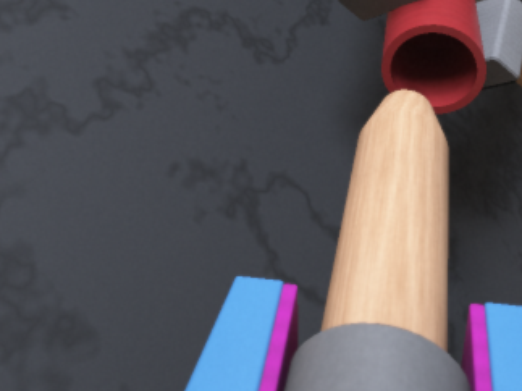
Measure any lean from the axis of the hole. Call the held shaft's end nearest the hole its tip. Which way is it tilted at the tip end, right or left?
right

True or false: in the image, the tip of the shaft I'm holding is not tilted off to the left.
True

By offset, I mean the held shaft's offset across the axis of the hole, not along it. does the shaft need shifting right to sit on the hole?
yes

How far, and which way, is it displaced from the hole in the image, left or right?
5.6 mm left

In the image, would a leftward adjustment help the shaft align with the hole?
No

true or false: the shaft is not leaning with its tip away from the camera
true

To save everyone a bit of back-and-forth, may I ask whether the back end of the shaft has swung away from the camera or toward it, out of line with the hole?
Away
